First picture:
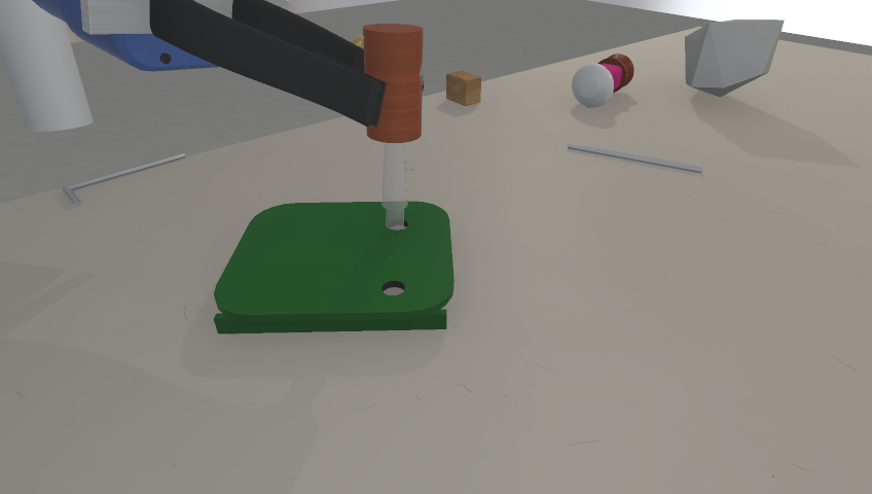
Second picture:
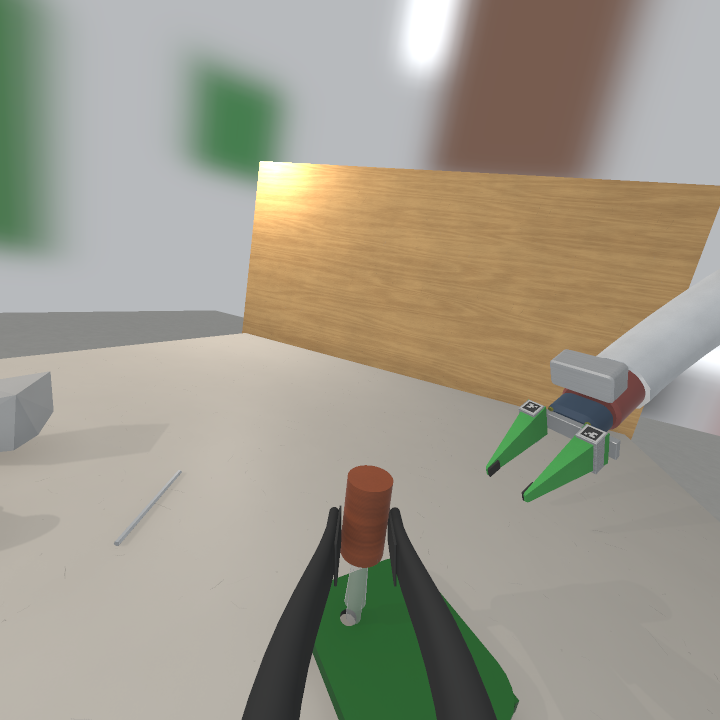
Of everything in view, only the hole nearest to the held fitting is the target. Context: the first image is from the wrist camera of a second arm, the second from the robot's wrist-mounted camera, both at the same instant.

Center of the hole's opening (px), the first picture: (398, 224)
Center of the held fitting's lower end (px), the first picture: (395, 226)
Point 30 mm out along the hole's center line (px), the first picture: (395, 165)
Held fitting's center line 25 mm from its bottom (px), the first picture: (394, 175)
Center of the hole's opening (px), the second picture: (348, 617)
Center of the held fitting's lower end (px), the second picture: (353, 617)
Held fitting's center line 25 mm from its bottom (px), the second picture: (357, 579)
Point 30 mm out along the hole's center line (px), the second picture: (357, 572)
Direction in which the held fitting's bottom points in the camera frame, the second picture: [-0.10, 0.97, 0.20]
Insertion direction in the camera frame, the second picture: [-0.17, 0.96, 0.21]
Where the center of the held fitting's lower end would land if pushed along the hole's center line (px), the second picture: (352, 618)
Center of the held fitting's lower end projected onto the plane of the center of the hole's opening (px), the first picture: (395, 227)

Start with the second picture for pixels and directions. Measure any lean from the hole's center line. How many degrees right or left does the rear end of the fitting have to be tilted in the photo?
4° right.

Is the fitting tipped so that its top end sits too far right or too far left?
left

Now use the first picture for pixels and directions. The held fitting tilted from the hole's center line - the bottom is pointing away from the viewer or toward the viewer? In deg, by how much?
Toward, 3°

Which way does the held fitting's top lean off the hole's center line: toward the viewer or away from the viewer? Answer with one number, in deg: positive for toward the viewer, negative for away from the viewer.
-3
